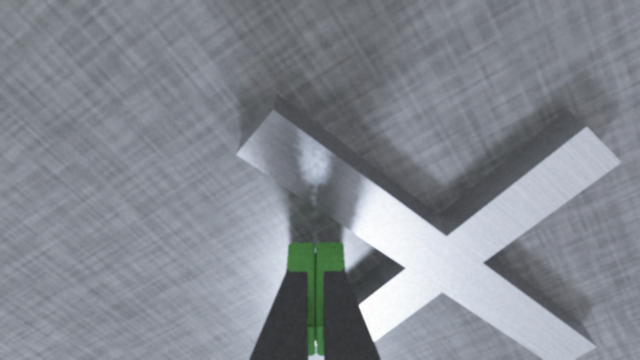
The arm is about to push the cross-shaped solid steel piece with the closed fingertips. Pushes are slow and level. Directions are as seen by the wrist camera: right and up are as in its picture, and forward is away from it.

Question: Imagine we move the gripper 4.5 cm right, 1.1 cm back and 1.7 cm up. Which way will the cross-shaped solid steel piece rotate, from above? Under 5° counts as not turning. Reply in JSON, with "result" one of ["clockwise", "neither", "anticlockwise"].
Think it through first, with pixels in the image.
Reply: The push goes from (316, 257) to (471, 205).
In the image, it goes mostly right.
The center of mass is at (440, 253).
The push's line passes above the center of mass.
Pushing right, above the center of mass, turns it clockwise.
Answer: {"result": "clockwise"}
